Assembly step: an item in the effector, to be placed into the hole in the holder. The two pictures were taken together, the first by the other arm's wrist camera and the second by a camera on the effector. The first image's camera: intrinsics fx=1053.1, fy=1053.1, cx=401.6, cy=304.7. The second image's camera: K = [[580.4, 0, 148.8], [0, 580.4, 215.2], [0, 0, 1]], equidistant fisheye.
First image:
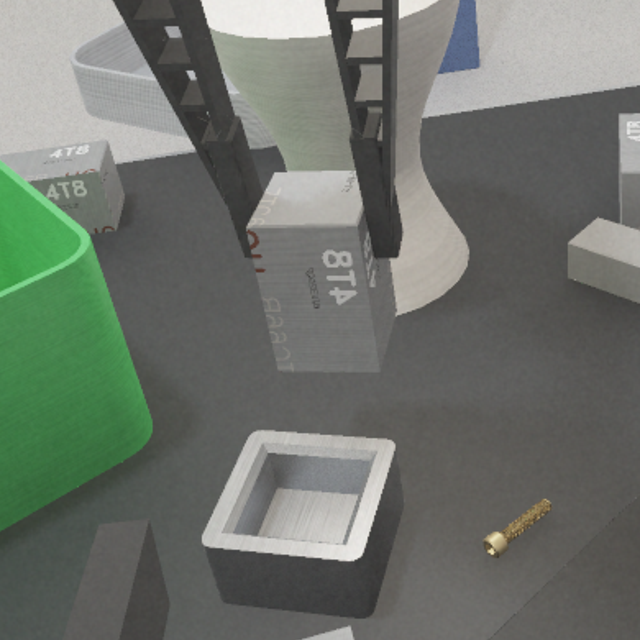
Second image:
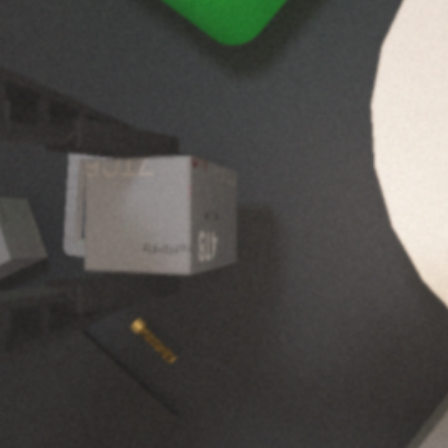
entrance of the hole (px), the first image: (301, 490)
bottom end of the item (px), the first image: (339, 341)
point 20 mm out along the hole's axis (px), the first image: (289, 436)
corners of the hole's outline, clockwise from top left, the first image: (266, 447), (368, 455), (341, 538), (231, 528)
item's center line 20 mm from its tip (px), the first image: (329, 283)
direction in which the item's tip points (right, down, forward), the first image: [0.11, 0.81, 0.57]
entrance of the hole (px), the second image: (114, 203)
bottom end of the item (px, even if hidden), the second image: (193, 217)
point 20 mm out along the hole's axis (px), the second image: (88, 201)
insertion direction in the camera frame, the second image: [0.40, 0.01, 0.92]
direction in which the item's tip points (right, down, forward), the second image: [0.38, 0.01, 0.93]
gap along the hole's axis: 20 mm
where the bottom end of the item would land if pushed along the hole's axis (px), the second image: (212, 217)
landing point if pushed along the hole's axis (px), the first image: (349, 394)
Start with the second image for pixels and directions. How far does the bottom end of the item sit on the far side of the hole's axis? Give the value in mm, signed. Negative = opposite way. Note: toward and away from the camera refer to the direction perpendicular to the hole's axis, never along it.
-39
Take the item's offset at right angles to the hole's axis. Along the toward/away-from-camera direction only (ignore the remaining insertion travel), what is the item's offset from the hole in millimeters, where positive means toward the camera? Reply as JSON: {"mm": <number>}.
{"mm": 39}
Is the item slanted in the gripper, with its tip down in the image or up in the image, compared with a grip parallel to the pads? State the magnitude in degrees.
down, 1°
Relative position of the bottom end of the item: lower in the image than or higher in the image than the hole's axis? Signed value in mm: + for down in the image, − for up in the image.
4
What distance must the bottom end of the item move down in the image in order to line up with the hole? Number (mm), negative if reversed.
-4
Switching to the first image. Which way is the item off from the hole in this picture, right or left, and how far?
Right, 19 mm
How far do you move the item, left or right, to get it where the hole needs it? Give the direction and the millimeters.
19 mm left
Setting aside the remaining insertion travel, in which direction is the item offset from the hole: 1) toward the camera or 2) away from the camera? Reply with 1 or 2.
2
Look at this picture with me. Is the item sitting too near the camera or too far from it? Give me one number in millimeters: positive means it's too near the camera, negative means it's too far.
-35 mm
